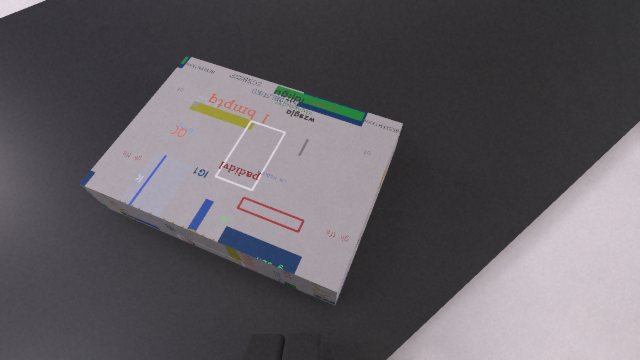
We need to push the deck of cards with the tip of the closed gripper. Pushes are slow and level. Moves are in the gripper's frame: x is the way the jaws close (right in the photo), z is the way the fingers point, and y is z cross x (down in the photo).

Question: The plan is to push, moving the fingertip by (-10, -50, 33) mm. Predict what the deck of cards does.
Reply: It slides, and turns counterclockwise by about 25° (seen from above).

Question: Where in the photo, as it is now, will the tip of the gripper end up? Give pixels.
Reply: (262, 170)
